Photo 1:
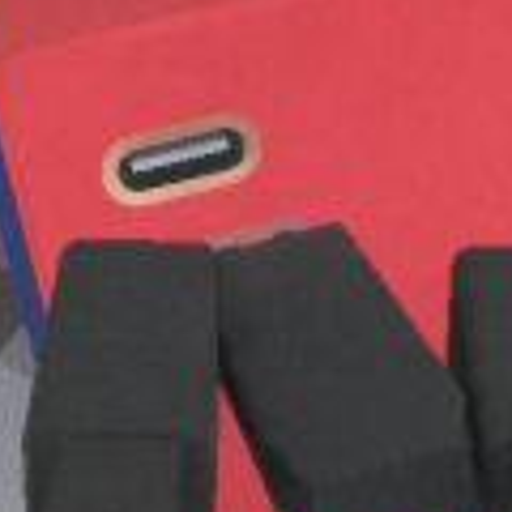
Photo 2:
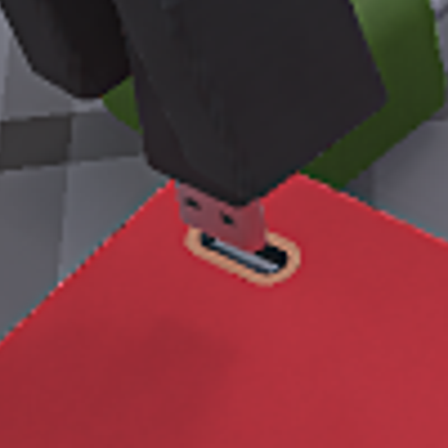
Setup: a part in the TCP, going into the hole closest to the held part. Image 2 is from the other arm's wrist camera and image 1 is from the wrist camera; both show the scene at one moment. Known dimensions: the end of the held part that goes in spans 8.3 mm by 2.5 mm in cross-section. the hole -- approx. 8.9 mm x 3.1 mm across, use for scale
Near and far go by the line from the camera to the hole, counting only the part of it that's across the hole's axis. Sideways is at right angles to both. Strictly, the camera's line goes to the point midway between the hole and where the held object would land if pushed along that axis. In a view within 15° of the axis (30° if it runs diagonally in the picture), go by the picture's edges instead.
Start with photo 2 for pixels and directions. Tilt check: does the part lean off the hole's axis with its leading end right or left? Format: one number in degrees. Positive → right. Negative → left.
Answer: -4.6
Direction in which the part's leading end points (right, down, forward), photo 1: [-0.18, -0.34, 0.92]
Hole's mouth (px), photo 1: (181, 159)
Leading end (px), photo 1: (251, 243)
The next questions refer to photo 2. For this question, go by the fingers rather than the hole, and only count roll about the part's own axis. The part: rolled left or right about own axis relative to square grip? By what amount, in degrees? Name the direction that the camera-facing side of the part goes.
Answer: Right, 13.1°
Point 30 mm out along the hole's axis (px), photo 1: (268, 363)
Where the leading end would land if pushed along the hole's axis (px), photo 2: (239, 288)
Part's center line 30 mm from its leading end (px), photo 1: (354, 427)
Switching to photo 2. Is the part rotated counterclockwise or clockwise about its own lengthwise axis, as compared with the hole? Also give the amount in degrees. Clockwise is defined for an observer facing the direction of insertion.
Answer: Counterclockwise, 0.6°
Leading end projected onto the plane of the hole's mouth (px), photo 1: (230, 198)
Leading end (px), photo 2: (224, 230)
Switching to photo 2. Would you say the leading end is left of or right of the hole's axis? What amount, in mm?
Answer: Left, 1 mm
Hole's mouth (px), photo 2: (243, 248)
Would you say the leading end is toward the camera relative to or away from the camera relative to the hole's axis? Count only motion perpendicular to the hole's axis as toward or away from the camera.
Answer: Toward
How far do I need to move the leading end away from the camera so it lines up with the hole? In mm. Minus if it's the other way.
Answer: 4
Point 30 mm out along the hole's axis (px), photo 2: (179, 4)
